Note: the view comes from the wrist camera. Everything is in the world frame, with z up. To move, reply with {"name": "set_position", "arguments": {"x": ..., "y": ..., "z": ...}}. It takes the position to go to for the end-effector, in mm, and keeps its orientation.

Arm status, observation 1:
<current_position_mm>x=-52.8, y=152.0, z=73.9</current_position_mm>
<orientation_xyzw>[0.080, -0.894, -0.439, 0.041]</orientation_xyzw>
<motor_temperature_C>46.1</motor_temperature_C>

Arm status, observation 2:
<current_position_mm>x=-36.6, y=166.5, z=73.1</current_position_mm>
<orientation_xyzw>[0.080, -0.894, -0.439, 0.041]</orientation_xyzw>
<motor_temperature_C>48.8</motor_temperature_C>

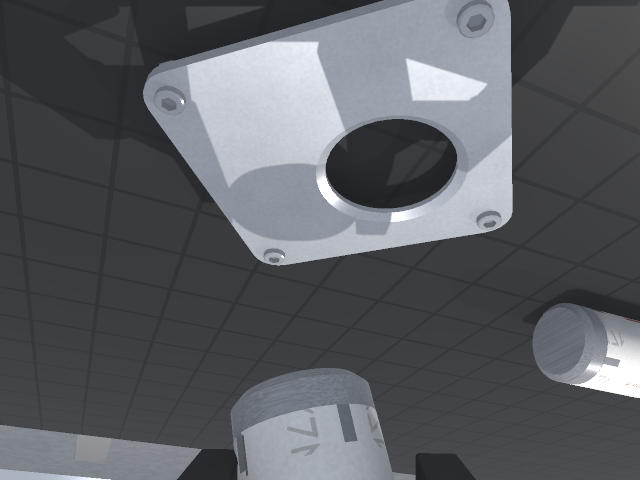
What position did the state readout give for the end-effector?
x=-36.6, y=166.5, z=73.1
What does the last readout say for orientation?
[0.080, -0.894, -0.439, 0.041]
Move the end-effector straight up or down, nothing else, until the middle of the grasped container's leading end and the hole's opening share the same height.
{"name": "set_position", "arguments": {"x": -36.6, "y": 166.5, "z": 29.6}}
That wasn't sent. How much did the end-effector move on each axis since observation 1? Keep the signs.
x=16.2, y=14.5, z=-0.8
